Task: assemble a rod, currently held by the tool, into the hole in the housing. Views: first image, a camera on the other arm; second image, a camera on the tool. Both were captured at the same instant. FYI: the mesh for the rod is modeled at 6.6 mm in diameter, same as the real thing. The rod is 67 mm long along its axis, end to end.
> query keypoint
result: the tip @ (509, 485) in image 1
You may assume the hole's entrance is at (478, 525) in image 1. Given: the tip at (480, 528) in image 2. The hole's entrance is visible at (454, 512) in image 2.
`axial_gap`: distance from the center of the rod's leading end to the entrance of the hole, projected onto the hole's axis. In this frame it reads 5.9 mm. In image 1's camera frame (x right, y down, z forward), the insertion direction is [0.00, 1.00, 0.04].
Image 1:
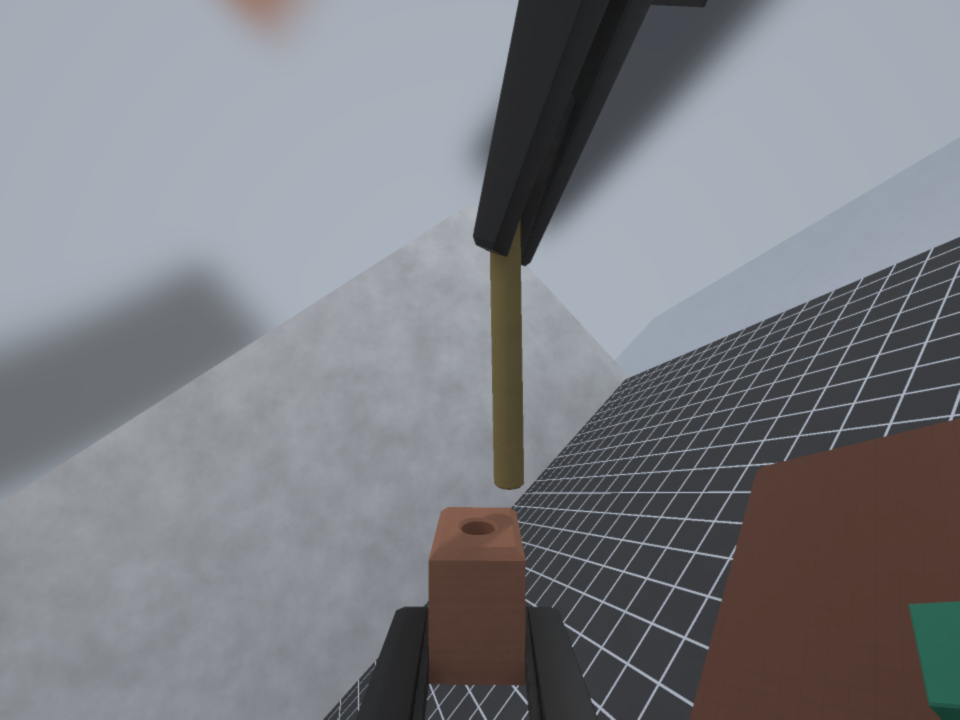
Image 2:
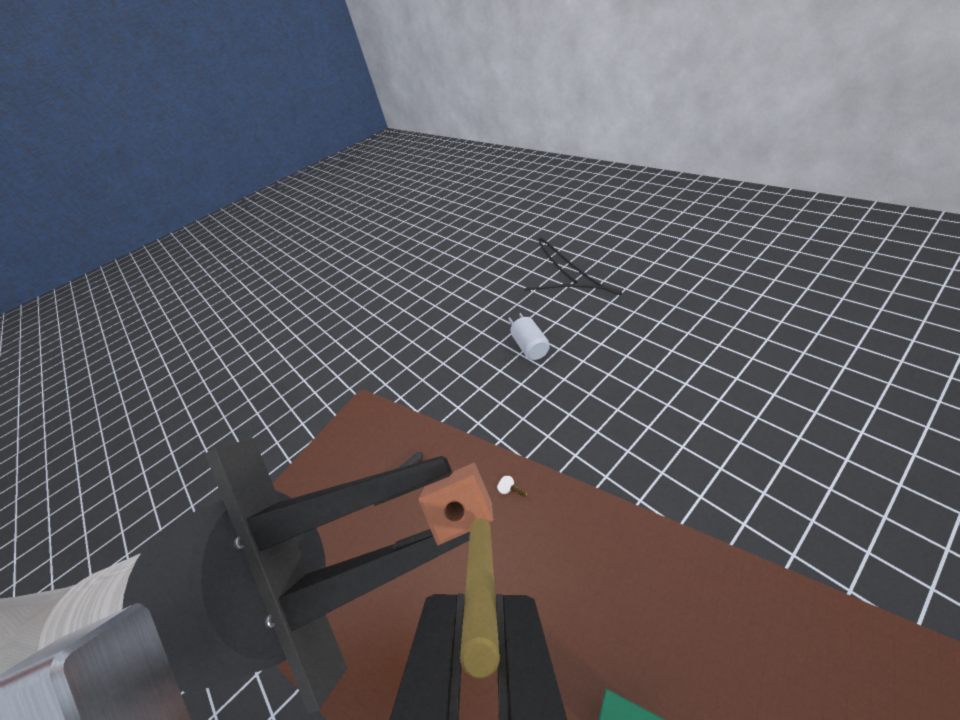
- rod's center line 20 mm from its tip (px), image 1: (507, 394)

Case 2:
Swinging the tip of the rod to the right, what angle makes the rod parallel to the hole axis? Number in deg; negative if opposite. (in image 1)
-1

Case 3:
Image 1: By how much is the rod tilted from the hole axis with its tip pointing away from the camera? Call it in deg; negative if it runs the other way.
0
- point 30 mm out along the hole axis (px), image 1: (478, 378)
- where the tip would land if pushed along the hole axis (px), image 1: (508, 512)
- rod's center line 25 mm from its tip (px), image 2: (480, 558)

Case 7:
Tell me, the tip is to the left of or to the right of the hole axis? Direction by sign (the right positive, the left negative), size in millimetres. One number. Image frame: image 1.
6

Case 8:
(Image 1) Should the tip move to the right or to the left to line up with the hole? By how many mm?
6 mm left
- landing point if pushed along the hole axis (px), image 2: (480, 522)
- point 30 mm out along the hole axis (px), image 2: (447, 546)

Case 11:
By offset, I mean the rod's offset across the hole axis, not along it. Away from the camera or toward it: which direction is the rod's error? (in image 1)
Away from the camera.
